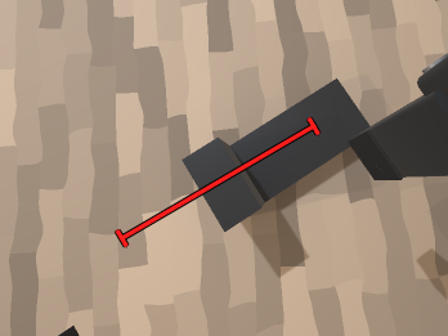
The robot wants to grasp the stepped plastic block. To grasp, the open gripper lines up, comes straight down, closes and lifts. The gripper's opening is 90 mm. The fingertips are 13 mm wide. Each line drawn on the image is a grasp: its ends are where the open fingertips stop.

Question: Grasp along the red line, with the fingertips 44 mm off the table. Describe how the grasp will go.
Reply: It's held firmly, and lifts cleanly.
